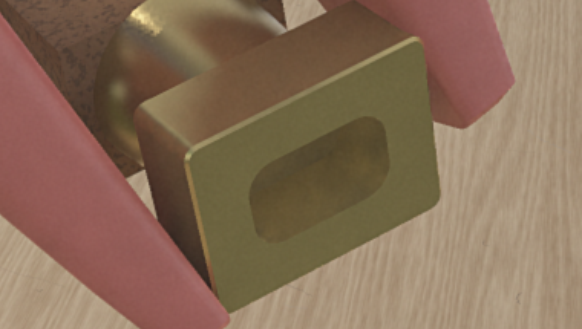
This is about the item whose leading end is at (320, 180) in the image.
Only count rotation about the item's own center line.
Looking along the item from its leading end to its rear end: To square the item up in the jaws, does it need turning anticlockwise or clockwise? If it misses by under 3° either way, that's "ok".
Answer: anticlockwise

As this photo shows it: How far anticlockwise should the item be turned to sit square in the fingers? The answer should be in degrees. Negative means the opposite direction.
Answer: +17.0
